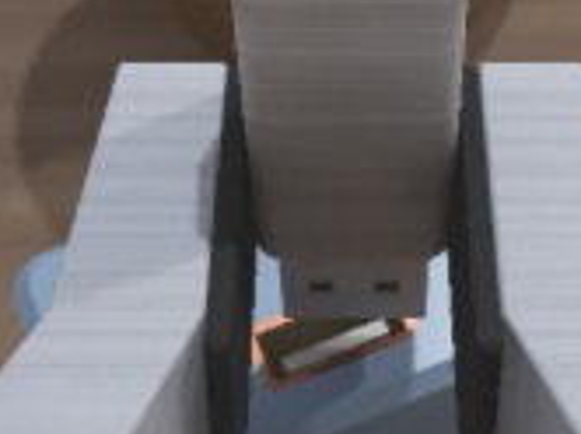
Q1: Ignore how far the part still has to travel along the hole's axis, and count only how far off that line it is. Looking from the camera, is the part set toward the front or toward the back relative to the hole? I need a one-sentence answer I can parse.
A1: It is set toward the back.

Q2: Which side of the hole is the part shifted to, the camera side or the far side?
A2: The far side, 1 mm.

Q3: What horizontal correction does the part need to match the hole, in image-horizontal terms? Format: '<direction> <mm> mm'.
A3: left 2 mm

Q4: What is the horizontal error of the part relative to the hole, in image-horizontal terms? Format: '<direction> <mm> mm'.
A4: right 2 mm

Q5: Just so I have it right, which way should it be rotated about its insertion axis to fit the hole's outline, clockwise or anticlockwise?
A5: Anticlockwise

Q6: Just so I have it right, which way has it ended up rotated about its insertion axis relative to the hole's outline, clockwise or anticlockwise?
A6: Clockwise

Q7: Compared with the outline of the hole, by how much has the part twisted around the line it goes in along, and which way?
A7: Clockwise, 24.0°.
